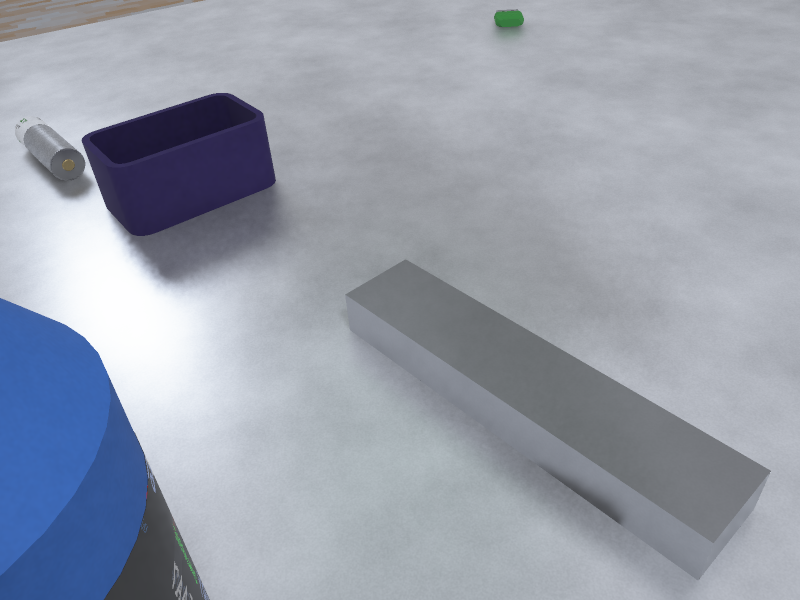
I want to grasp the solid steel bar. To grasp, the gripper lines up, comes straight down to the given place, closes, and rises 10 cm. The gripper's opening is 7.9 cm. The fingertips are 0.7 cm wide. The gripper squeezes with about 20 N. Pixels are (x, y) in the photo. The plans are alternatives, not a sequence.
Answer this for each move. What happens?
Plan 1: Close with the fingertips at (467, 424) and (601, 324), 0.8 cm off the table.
It's held firmly, and lifts cleanly.
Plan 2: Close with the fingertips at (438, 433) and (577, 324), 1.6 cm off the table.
It's held firmly, and lifts cleanly.
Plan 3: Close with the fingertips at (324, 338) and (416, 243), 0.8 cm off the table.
A finger catches its edge, and pushes it aside.
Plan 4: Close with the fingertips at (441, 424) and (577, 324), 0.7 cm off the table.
It's held firmly, and lifts cleanly.
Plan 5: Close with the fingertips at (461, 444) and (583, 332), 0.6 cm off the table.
It's held firmly, and lifts cleanly.
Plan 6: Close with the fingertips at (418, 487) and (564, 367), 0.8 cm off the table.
It's held firmly, and lifts cleanly.
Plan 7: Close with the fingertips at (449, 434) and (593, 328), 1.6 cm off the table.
It's held firmly, and lifts cleanly.
